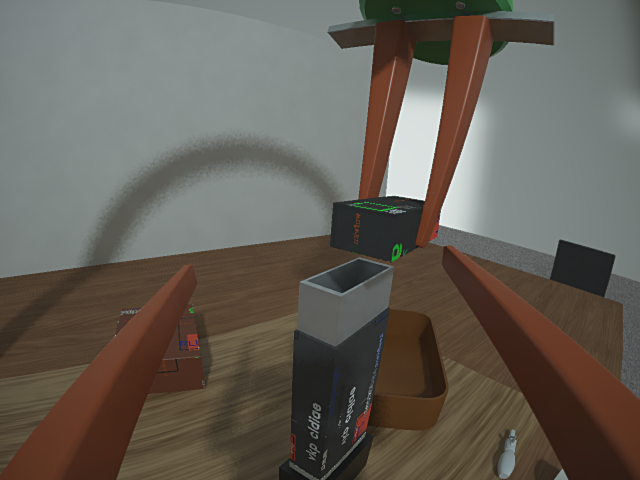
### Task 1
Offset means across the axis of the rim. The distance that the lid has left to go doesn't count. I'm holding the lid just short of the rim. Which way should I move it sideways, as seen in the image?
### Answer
Left.
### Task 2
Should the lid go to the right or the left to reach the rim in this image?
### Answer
The left
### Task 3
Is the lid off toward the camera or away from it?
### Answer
toward
